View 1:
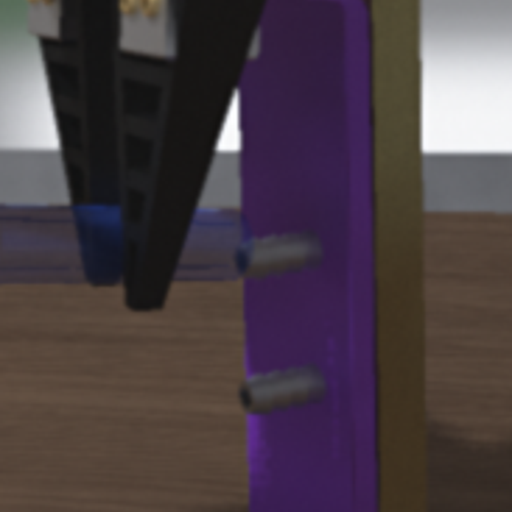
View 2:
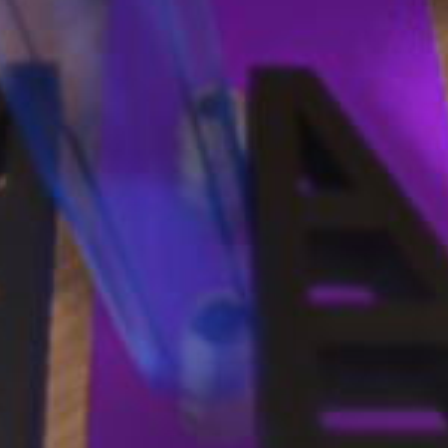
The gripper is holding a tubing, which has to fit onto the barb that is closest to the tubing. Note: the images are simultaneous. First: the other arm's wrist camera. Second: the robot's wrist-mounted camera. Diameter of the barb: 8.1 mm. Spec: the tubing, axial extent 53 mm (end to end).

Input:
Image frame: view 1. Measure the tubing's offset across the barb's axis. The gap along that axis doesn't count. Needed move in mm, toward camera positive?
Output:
-3 mm
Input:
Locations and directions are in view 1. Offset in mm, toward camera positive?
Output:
3 mm
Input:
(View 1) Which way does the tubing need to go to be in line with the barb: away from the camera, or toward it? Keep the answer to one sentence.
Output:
It needs to go away from the camera.
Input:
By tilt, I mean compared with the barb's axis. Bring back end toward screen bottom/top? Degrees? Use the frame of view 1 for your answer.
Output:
Toward screen bottom, 7°
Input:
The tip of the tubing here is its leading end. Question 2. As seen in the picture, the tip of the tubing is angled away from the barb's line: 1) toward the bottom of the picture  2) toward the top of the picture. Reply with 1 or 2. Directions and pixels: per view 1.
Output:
1
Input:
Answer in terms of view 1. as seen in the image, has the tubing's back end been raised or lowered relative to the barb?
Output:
it's been raised.
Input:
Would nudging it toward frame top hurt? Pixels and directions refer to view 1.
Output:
Yes
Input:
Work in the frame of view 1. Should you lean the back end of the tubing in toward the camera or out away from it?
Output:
away
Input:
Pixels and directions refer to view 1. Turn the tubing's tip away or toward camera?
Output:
toward
